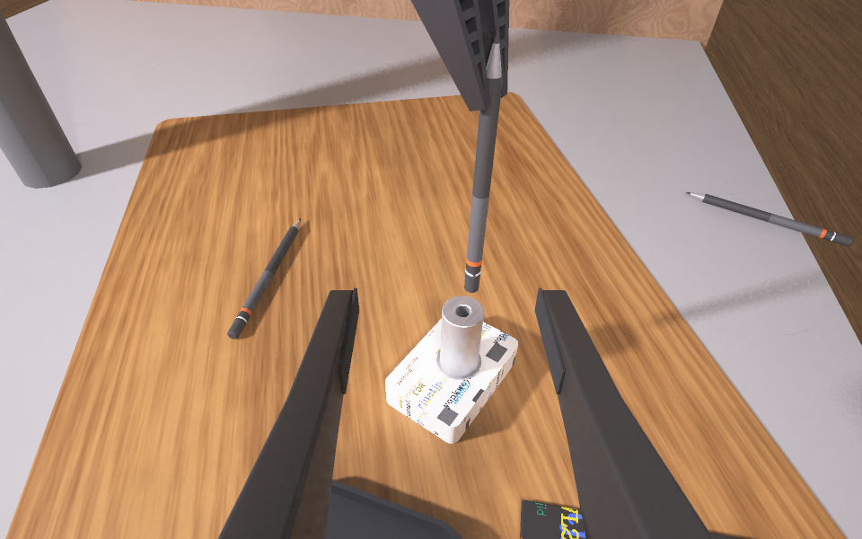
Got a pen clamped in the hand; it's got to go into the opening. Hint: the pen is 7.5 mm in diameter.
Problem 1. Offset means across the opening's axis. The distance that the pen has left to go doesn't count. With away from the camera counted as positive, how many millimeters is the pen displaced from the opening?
6 mm
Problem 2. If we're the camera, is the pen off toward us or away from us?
away from us
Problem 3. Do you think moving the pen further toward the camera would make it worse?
No
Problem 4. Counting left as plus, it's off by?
-3 mm
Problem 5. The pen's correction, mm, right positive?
-3 mm
